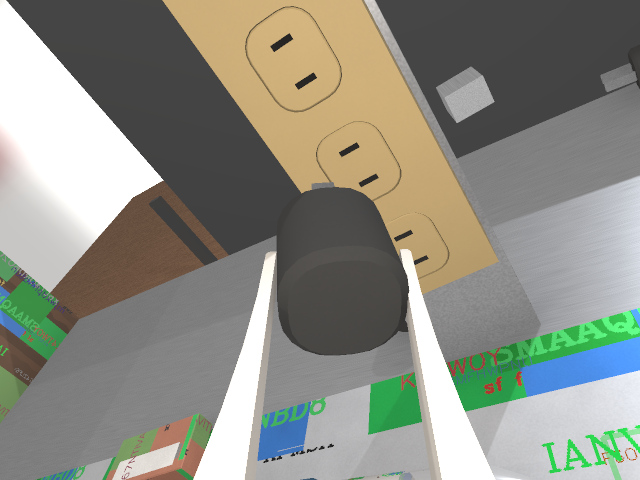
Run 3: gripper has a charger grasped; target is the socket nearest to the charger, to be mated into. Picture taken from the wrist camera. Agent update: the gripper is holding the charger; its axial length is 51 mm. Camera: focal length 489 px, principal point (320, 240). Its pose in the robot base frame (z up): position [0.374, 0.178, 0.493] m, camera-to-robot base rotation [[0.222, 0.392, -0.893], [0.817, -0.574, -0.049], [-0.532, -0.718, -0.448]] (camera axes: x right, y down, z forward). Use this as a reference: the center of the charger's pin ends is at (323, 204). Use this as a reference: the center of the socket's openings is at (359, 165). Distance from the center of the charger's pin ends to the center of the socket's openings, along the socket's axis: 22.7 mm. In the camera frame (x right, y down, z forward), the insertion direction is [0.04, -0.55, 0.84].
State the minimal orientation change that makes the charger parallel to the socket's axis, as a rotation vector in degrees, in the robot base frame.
[0, 0, -8]
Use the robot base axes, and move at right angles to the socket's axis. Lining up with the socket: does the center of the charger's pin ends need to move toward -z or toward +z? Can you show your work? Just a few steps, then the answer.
Move to the right ≈ 11.1 mm, along [0.26, 0.82, -0.51]
Move away from the viewer ≈ -2.0 mm, along [-0.15, -0.49, -0.86]
z: 11.1 × -0.51 + -2.0 × -0.86 = -3.9 mm
So: -z
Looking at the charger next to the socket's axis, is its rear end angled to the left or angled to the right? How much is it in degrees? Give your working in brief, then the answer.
Tip at (323, 204)
50 mm back along its center line: (344, 308)
If it were straight, that would be at (315, 323)
The difference has a component of 29.5 px to the right
At about 4.91 px/mm, that's 29.5 / 4.91 = 6.0 mm
Its rear end leans asin(6.0 / 50) = 7° that way, so its tip points to the left
So: 7° right
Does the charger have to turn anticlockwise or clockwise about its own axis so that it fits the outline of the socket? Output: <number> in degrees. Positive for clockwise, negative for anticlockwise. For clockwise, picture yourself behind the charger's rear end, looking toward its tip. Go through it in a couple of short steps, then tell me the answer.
Across its tip, its midline runs from (312, 205) to (333, 204)
Matched to the socket, that would run from (314, 210) to (332, 199)
So it's rolled about 30° clockwise
So: -30
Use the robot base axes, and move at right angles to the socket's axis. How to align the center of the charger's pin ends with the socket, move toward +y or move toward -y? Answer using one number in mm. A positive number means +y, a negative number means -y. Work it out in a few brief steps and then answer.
Move to the right ≈ 11.1 mm, along [0.26, 0.82, -0.51]
Move away from the viewer ≈ -2.0 mm, along [-0.15, -0.49, -0.86]
y: 11.1 × 0.82 + -2.0 × -0.49 = 10.1 mm
So: 10.1
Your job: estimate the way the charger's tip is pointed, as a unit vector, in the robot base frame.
[-0.99, 0.17, 0.00]
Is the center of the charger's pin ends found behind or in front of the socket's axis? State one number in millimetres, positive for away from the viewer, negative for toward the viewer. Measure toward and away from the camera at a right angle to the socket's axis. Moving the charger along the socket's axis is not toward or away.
2.0
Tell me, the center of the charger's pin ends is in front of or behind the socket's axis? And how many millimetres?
2.0 mm behind
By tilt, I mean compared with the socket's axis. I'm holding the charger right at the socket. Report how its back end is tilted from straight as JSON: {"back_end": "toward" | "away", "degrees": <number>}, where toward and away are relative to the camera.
{"back_end": "toward", "degrees": 4}
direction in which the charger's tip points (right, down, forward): [-0.08, -0.48, 0.87]
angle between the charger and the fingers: 12°
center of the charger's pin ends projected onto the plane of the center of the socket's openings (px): (325, 171)
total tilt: 8°
